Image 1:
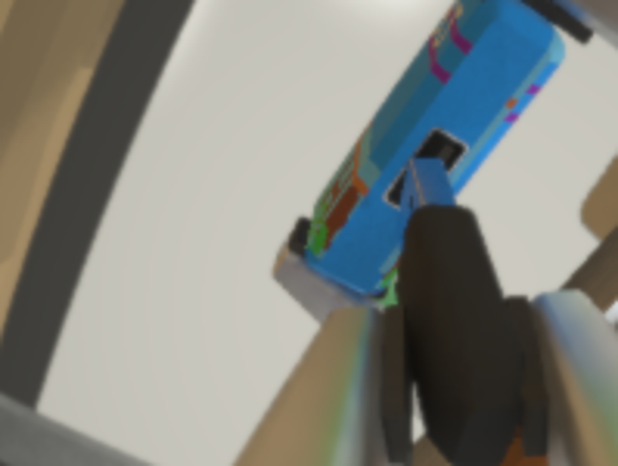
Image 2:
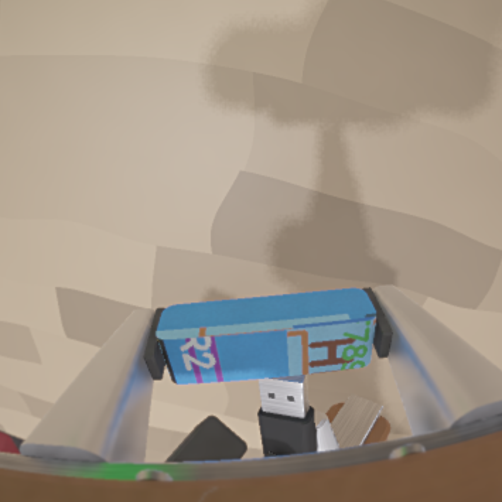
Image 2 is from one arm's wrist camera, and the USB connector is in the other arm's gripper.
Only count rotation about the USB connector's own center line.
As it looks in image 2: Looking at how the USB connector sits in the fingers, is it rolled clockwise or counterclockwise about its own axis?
Counterclockwise
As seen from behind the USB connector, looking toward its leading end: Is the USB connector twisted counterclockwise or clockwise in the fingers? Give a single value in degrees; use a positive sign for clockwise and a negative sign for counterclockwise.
15
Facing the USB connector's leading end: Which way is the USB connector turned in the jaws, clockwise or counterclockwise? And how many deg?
Counterclockwise, 15°
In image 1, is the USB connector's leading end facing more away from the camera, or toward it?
Away
